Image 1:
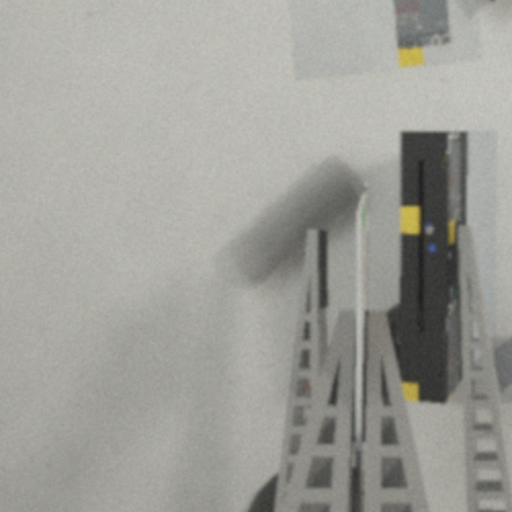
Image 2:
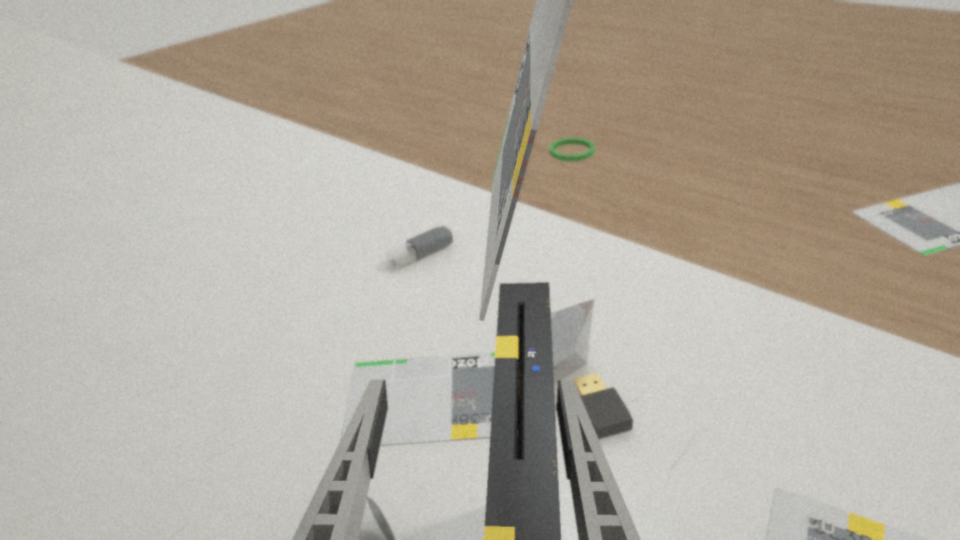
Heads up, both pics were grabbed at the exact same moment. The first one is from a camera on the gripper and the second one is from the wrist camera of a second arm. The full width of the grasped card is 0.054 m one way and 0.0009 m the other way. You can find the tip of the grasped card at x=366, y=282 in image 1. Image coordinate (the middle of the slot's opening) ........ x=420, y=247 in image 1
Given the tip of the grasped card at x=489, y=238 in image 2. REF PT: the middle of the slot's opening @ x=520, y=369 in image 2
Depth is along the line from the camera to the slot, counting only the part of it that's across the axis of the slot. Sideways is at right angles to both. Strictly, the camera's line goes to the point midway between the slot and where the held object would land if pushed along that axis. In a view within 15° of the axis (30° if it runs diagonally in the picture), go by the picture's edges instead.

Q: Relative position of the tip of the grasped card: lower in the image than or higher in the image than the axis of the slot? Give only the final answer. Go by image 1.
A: lower

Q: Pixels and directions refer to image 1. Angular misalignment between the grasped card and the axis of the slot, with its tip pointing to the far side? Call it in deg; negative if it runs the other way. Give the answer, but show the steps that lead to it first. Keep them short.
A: Tip at x=366, y=282
50 mm back along its center line: x=362, y=325
If it were straight, that would be at x=297, y=322
The difference has a component of 51.8 px to the near side
At about 4.38 px/mm, that's 51.8 / 4.38 = 11.8 mm
Its tail end leans asin(11.8 / 50) = 14° that way, so its tip points to the far side
=> 14

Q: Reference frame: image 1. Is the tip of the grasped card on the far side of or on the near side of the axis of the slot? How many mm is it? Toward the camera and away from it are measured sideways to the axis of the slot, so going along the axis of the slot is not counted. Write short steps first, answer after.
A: Image 1: tip at x=366, y=282, slot at x=420, y=247
Image 2: tip at x=489, y=238, slot at x=520, y=369
Let g be the gap along the axis, d the offset away from image 1's camera, and s the offset downward in image 1
s ≈ 1.1 mm
In image 1 it looks 17.2 mm out along the axis: 0.27 g + 0.96 d - 0.01 s = 17.2
In image 2 it looks 27.5 mm out along the axis: 0.72 g - 0.33 d - 0.61 s = 27.5
Solving: g = 41.9 mm, d = 6.1 mm
=> far side, 6.1 mm

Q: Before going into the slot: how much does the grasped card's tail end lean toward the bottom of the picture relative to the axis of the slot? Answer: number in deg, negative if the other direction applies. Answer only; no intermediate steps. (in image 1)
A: 8

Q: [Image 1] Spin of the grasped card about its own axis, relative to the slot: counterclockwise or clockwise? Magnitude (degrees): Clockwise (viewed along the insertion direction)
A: 0°
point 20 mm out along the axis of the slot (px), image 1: x=404, y=256
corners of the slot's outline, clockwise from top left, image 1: x=418, y=165, x=422, y=165, x=421, y=329, x=417, y=329
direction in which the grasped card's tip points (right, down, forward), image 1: [0.00, -0.04, 1.00]
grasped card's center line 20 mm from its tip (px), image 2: x=511, y=153
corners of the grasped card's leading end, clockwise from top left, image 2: x=492, y=180, x=496, y=181, x=484, y=316, x=479, y=315
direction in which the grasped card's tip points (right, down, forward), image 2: [-0.21, 0.79, 0.58]
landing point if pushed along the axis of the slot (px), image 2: x=500, y=381
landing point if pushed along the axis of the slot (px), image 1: x=405, y=260

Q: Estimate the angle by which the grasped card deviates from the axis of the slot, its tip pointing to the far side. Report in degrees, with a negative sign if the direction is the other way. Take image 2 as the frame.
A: 1

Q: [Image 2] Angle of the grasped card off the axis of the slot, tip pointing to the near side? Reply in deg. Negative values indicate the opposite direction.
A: -1

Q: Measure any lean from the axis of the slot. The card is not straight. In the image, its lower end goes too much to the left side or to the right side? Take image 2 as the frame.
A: left
